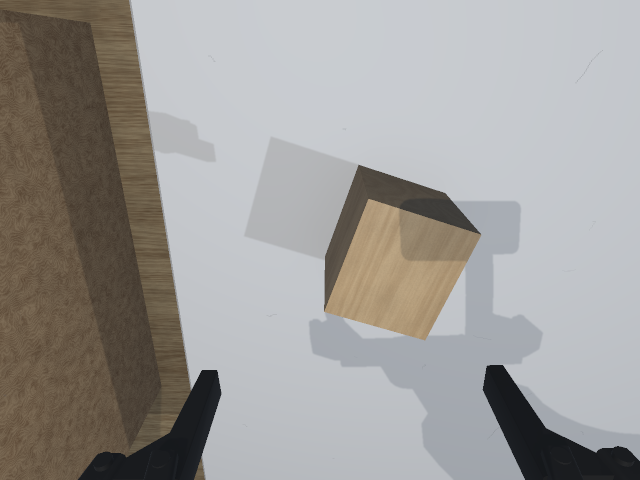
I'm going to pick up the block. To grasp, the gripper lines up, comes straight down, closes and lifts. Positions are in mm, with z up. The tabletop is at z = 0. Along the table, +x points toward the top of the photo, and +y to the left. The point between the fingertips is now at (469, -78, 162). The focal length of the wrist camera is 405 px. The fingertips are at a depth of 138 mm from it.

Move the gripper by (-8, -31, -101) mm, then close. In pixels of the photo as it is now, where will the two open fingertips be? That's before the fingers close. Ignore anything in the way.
(317, 267) and (475, 263)

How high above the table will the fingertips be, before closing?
62 mm

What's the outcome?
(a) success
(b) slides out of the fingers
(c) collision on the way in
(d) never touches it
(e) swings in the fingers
a
